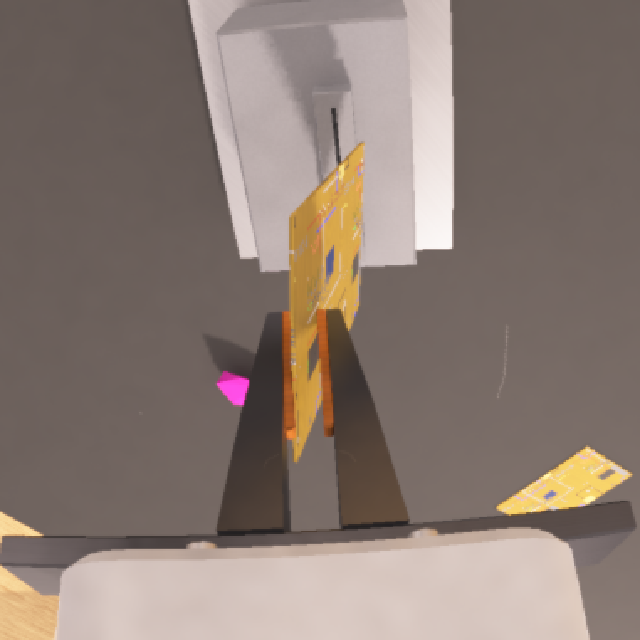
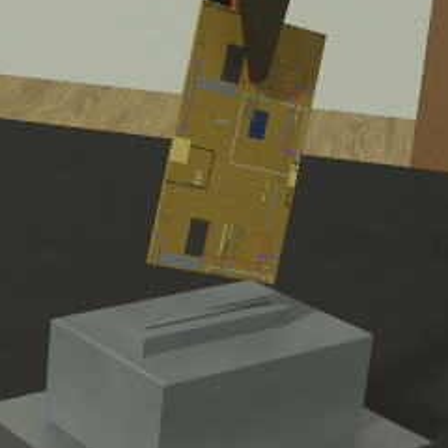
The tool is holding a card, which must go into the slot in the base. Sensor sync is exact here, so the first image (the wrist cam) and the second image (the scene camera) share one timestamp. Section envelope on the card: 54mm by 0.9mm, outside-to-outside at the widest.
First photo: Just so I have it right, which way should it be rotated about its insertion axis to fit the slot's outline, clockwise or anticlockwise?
Anticlockwise
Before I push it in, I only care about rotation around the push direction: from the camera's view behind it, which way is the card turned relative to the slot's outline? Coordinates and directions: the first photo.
Clockwise
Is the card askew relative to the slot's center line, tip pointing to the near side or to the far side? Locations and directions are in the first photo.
far side
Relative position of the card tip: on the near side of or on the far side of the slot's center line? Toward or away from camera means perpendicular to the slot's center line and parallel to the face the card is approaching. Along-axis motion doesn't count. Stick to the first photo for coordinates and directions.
far side
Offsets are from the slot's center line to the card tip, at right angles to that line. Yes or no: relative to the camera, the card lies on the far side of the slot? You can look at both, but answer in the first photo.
Yes
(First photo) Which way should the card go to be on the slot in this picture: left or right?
left
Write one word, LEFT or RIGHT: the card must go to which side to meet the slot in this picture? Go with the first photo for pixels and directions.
LEFT
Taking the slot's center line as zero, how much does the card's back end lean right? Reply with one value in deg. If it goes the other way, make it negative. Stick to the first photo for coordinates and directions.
-9
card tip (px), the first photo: (360, 226)
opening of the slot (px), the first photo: (340, 183)
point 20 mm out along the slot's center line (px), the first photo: (338, 213)
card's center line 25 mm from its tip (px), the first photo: (346, 251)
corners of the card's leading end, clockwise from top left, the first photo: (361, 145), (364, 146), (359, 301), (356, 300)
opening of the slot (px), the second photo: (207, 315)
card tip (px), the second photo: (211, 274)
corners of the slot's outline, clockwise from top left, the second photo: (145, 327), (263, 302), (267, 304), (148, 329)
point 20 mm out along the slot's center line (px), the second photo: (213, 259)
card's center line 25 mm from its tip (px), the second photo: (227, 200)
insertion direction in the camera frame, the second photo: [-0.04, 0.96, 0.26]
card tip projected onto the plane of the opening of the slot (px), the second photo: (206, 325)
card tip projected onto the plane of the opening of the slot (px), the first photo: (361, 198)
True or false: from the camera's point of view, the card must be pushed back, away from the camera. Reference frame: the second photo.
True
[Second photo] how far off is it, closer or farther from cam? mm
closer, 8.8 mm
